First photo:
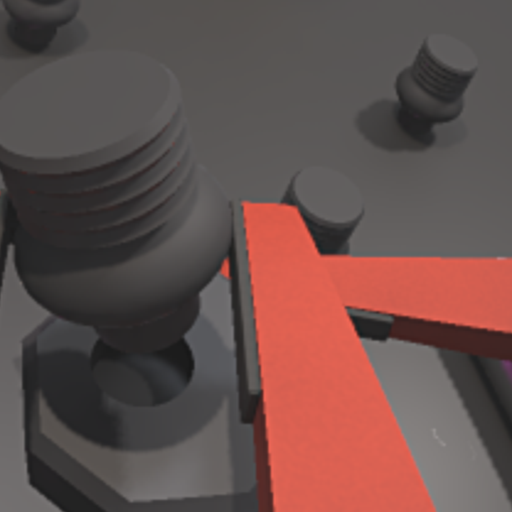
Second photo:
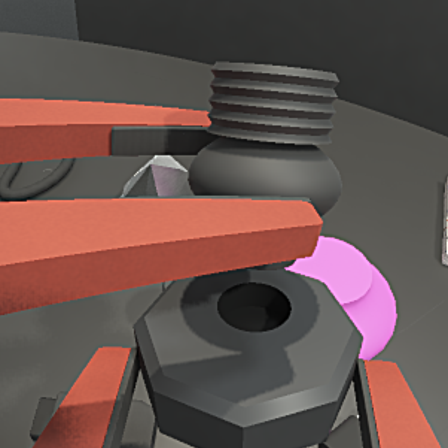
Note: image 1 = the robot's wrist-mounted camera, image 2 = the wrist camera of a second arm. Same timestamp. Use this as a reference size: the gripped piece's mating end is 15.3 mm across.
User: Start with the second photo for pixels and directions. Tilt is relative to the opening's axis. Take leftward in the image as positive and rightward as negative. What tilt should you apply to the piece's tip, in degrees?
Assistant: -2°
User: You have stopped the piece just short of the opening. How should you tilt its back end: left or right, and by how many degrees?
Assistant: Left, 2°
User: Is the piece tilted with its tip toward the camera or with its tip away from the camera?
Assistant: It's tilted 17° with its tip toward the camera.
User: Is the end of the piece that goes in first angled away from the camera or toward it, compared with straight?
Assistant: toward
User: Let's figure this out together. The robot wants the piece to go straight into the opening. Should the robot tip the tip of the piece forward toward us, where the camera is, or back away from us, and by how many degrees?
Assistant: Back away from us, 17 degrees.
